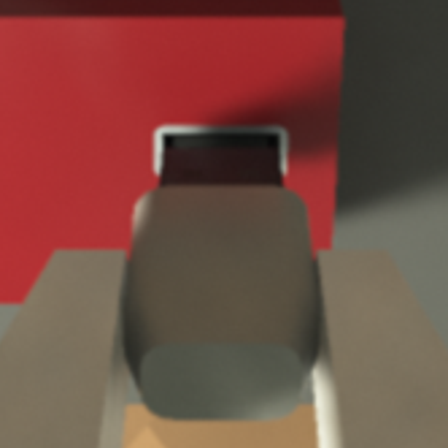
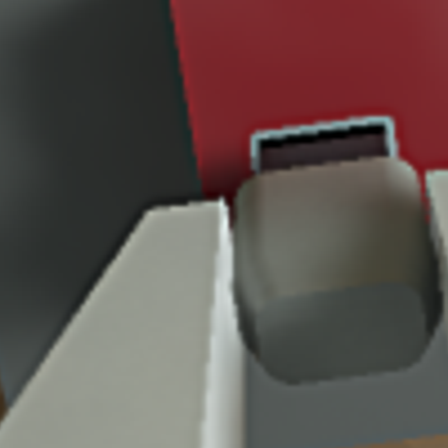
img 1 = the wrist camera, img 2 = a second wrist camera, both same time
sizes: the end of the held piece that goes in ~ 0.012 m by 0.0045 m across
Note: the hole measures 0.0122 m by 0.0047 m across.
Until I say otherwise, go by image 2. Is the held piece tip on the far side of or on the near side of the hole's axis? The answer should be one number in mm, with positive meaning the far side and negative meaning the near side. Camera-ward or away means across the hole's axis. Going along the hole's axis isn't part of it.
0
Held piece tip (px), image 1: (221, 165)
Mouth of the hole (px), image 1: (220, 152)
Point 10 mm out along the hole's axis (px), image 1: (220, 201)
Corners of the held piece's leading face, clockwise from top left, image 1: (161, 146), (280, 146), (279, 185), (162, 185)
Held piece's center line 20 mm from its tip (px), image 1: (221, 276)
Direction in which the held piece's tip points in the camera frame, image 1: [0.00, -0.50, 0.87]
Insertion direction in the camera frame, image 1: [0.00, -0.50, 0.87]
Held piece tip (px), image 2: (324, 162)
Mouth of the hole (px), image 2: (324, 153)
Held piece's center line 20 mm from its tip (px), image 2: (333, 252)
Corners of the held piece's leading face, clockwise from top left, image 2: (257, 149), (386, 131), (391, 176), (264, 193)
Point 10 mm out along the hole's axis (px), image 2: (328, 194)
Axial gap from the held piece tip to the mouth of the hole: 3 mm
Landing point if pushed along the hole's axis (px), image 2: (323, 152)
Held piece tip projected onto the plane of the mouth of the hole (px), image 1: (221, 153)
